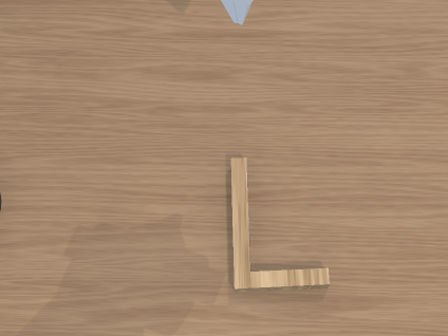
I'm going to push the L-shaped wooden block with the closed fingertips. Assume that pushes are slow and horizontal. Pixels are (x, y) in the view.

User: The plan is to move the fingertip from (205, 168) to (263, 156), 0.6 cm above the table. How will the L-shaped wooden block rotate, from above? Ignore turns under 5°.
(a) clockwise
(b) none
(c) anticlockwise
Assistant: a
